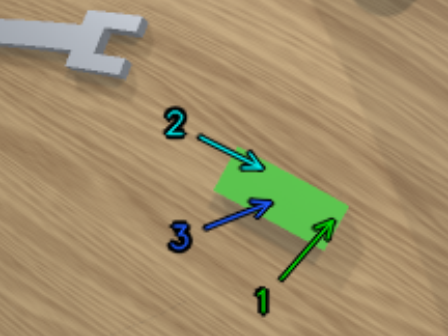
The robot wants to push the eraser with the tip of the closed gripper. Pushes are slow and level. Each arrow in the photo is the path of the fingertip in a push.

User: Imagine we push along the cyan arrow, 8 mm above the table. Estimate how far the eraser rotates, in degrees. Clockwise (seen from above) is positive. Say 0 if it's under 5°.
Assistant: 15
